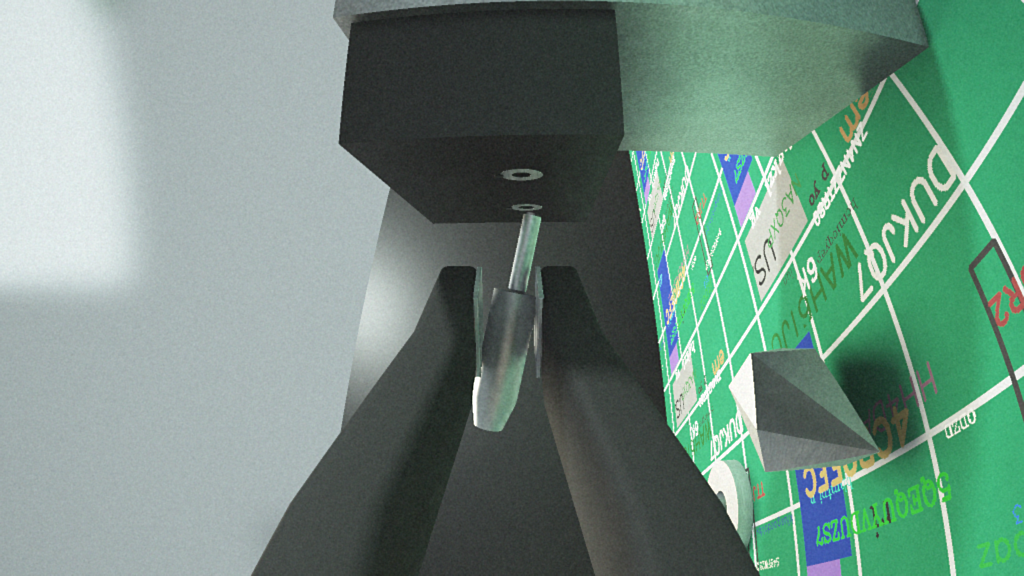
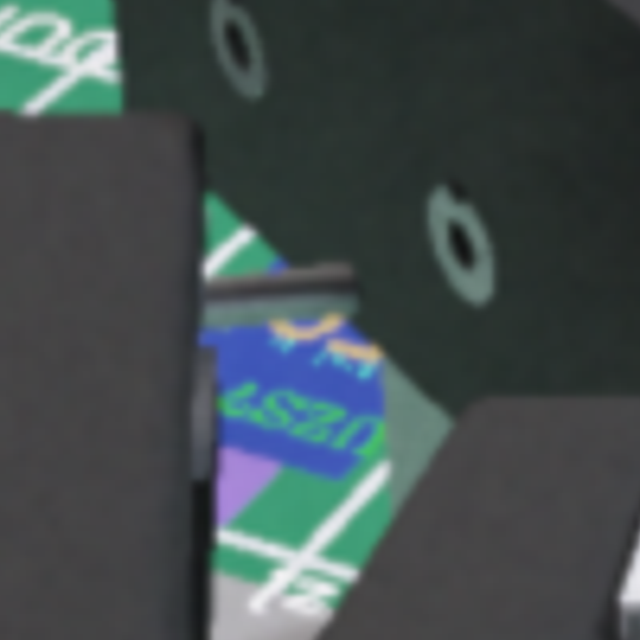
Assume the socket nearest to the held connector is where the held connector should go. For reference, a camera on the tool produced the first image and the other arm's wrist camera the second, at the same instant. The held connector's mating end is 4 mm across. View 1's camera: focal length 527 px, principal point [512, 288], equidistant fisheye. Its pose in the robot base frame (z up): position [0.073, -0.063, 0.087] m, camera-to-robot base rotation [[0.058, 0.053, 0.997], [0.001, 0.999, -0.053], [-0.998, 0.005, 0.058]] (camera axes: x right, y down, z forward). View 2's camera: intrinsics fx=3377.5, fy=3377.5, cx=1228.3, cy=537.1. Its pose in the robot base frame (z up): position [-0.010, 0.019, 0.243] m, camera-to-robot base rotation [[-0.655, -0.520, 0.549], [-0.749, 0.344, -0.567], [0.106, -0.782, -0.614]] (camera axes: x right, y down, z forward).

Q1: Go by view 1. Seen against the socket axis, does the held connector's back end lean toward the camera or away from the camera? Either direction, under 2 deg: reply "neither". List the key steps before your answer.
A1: If it were straight, the held connector would be seen about 79° from end-on
It's seen about 83° from end-on
Its back end leans 83 - 79 = 4° away from the camera, so its leading end points toward the camera
Answer: Away
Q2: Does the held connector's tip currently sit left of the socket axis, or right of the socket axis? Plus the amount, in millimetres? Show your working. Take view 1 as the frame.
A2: Leading end at [533, 213], socket at [521, 174]
Gap along the axis ≈ 8.4 mm
Pushed straight in, it lands at [532, 177]
Its miss has a component of 11.3 px right
Scale that way ≈ 4.47 px/mm
Offset = 11.3 / 4.47 = 2.5 mm
Answer: 2.5 mm right
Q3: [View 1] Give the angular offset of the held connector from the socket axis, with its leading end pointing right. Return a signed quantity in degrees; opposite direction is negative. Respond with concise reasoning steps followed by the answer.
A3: Leading end at [533, 213]
30 mm back along its center line: [505, 344]
If it were straight, that would be at [533, 348]
The difference has a component of 28.1 px left
At about 4.51 px/mm, that's 28.1 / 4.51 = 6.2 mm
Its back end leans asin(6.2 / 30) = 12° that way, so its leading end points right
Answer: 12
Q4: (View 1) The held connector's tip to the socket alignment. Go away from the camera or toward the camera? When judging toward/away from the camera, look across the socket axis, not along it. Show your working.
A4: View 1: leading end at [533, 213], socket at [521, 174]
View 2: leading end at [352, 289], socket at [461, 245]
Let g be the gap along the axis, d the offset away from view 1's camera, and s the offset to the right in view 1
s ≈ 2.5 mm
In view 1 it looks 8.7 mm out along the axis: 0.96 g + 0.26 d = 8.7
In view 2 it looks 0.6 mm across the axis (down is positive): -0.63 d + 0.78 s = 0.6
Solving: g = 8.5 mm, d = 2.1 mm
Answer: Toward
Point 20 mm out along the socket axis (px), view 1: [521, 264]
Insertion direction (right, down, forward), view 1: [0.00, -1.00, 0.05]
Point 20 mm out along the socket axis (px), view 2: [228, 323]
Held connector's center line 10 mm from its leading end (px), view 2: [231, 301]
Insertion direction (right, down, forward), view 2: [0.75, -0.34, 0.57]
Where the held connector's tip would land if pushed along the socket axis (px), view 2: [447, 257]
